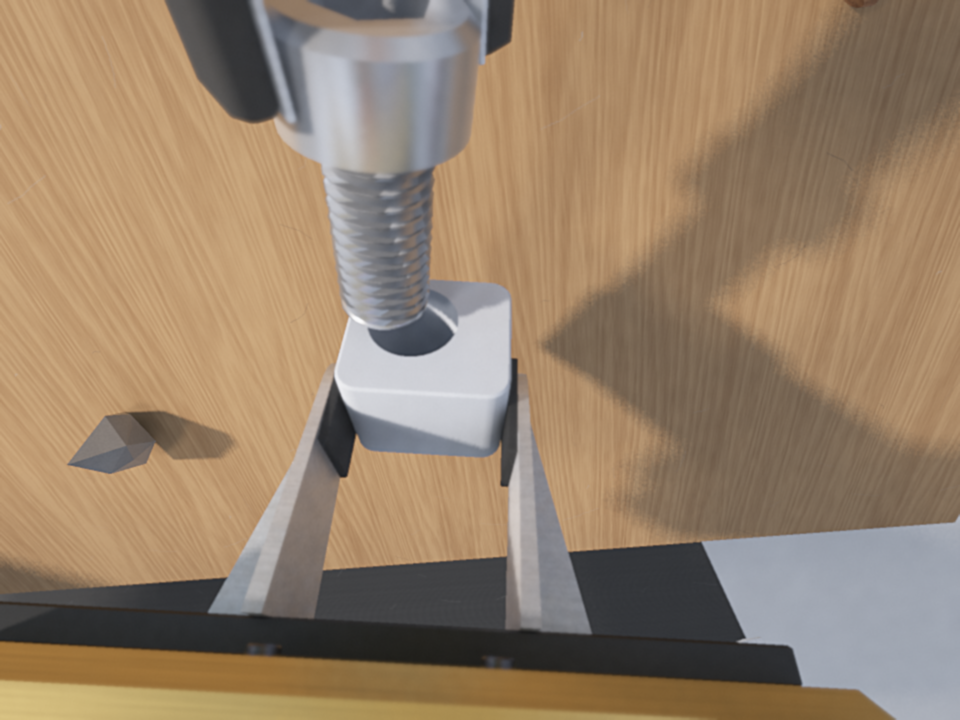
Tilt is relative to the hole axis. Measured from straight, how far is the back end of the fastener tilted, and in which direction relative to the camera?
2°, away from the camera
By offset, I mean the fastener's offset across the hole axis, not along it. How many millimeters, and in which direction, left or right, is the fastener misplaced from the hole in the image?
5.5 mm, left
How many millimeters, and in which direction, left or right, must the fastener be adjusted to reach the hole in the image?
5.5 mm, right
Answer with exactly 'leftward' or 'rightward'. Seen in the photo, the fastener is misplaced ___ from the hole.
leftward
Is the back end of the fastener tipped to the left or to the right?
right
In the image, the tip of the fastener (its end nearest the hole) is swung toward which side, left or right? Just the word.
left
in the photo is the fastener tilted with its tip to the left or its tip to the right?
left
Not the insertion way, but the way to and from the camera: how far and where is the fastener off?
4.9 mm too far from the camera
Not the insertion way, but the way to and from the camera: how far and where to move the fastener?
4.9 mm closer to the camera
